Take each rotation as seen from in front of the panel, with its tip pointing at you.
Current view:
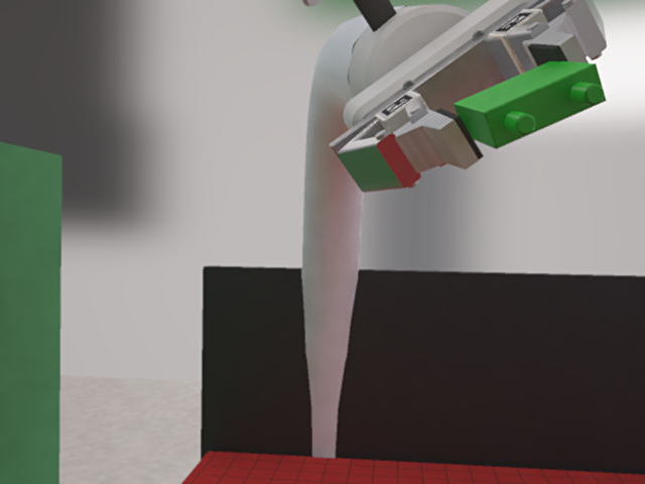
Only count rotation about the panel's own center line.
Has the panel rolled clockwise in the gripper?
yes
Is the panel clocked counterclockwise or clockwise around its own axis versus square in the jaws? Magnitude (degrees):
12° clockwise
